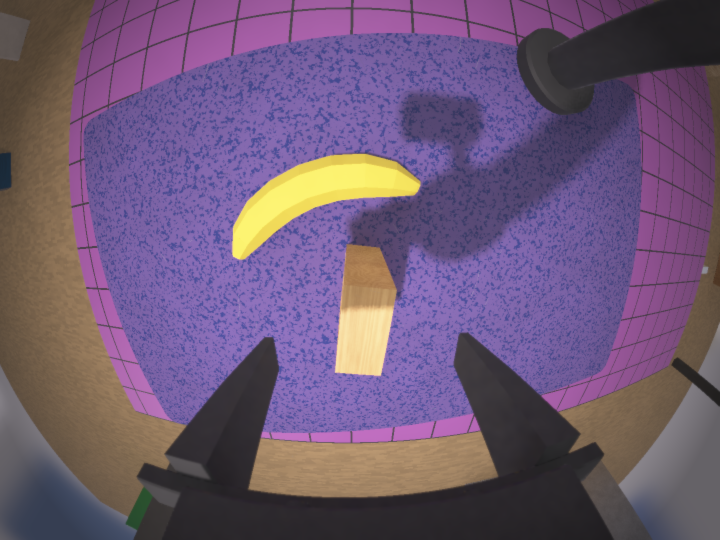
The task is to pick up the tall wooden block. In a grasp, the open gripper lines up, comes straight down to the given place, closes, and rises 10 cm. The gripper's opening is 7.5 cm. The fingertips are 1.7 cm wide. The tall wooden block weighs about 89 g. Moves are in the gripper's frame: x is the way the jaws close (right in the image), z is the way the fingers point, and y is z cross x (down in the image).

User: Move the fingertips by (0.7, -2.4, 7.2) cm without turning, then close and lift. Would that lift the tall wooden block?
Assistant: No
